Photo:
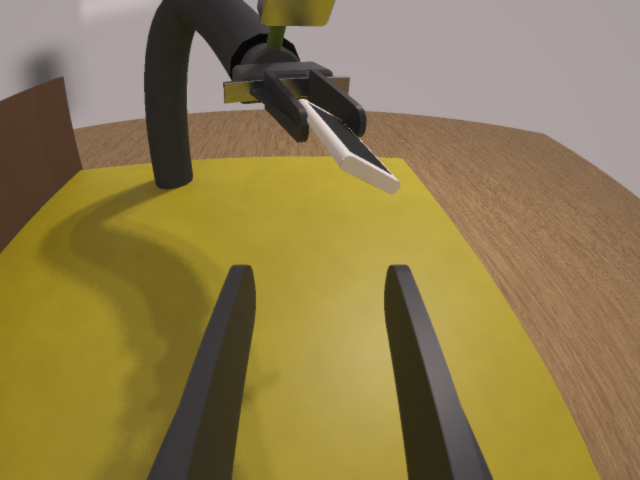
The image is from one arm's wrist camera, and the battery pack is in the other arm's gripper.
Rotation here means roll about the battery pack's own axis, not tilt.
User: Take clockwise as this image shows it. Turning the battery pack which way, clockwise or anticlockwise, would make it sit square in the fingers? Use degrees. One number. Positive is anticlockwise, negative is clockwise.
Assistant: +30
